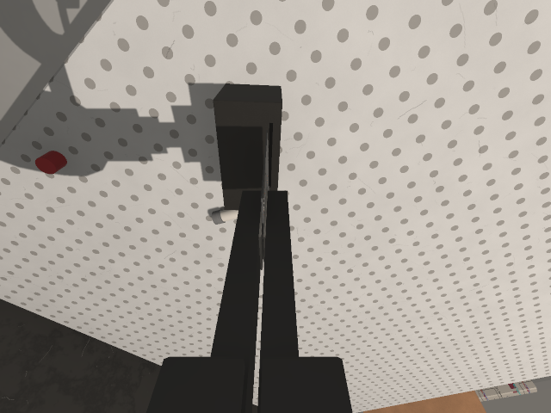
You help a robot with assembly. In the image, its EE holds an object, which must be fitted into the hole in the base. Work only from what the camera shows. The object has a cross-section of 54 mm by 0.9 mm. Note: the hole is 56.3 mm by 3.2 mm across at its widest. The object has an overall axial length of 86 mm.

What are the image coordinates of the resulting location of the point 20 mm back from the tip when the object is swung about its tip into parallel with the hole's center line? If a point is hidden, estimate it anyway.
(267, 176)
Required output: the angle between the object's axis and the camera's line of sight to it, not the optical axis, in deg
27
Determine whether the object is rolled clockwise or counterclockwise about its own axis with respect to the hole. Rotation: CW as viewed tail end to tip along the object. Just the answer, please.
counterclockwise
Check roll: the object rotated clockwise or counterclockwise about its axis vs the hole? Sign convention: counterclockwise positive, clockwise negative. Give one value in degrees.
2
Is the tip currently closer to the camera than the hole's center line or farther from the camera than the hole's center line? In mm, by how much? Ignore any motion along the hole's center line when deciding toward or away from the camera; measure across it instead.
2 mm farther
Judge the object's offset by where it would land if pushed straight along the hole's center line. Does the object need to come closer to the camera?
Yes.
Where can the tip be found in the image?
(267, 163)
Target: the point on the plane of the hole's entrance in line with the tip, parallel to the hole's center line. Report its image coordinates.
(268, 159)
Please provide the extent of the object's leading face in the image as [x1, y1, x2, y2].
[266, 131, 268, 190]
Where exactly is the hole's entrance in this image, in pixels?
(269, 157)
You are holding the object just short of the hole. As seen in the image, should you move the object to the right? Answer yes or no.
Yes
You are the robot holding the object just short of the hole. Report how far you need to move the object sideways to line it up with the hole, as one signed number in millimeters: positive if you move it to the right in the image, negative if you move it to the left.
+1 mm
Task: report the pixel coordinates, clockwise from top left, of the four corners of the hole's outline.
(268, 122), (273, 122), (270, 187), (267, 187)
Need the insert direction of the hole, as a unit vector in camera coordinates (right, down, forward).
[0.00, -0.60, 0.80]
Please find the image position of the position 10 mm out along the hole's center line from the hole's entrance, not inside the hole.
(269, 163)
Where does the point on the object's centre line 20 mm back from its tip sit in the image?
(267, 176)
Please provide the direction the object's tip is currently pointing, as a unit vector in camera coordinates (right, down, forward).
[0.00, -0.60, 0.80]
